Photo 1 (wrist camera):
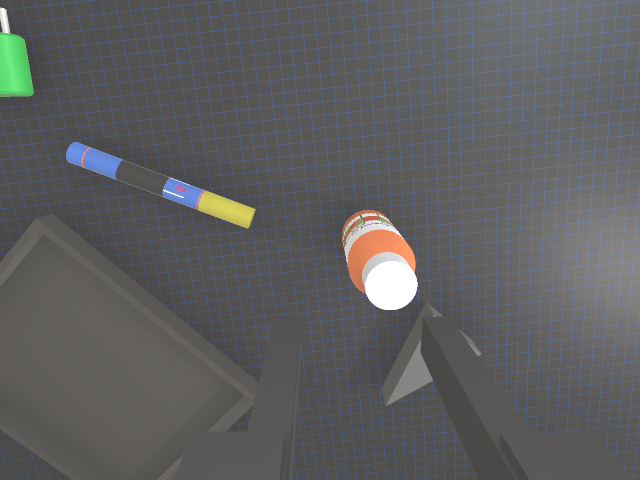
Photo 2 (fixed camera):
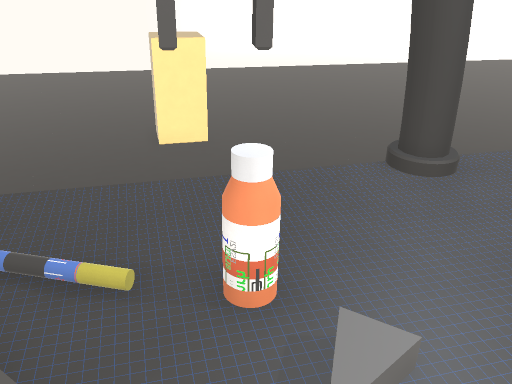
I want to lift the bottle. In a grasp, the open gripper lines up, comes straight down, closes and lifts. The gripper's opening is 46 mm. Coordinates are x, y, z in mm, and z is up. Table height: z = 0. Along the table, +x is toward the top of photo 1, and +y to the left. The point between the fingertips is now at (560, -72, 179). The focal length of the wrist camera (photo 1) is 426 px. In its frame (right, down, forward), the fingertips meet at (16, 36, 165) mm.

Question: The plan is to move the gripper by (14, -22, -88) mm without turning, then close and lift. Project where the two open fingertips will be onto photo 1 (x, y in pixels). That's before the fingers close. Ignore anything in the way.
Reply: (346, 239) and (425, 240)

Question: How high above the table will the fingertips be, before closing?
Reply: 91 mm

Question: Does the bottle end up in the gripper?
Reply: No.
